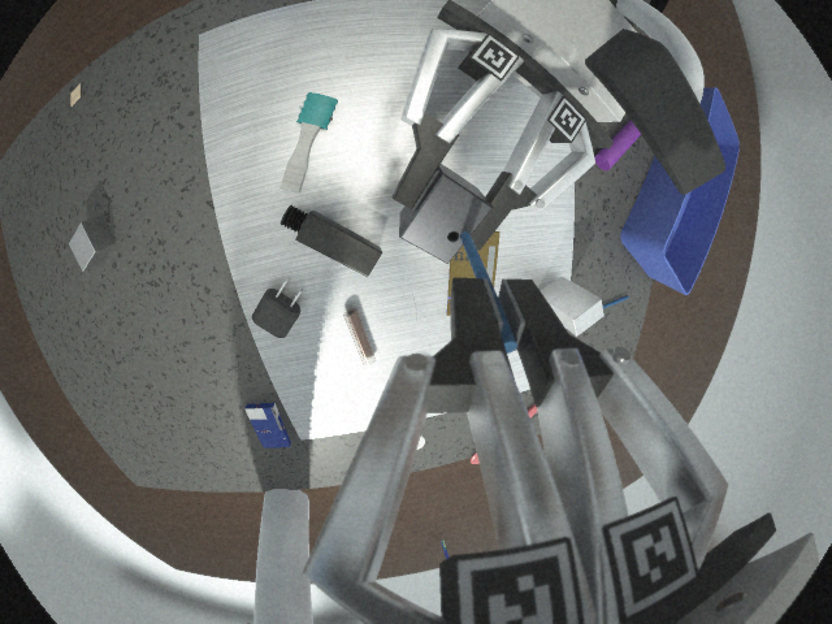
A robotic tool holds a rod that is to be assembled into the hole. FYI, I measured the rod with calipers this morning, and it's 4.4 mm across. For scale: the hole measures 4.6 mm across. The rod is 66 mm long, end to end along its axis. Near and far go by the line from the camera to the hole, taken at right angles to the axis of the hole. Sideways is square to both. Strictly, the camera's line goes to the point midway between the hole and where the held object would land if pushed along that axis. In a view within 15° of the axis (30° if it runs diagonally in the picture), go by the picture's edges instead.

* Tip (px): (465, 236)
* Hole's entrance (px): (453, 236)
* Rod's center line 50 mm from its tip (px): (494, 308)
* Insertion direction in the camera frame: [-0.04, -0.63, 0.77]
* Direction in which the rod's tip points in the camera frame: [-0.04, -0.63, 0.77]
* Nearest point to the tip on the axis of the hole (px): (453, 237)
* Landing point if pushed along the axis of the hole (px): (465, 236)
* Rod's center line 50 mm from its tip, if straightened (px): (494, 308)
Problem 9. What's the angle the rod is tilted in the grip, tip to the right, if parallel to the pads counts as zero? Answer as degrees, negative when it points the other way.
-2
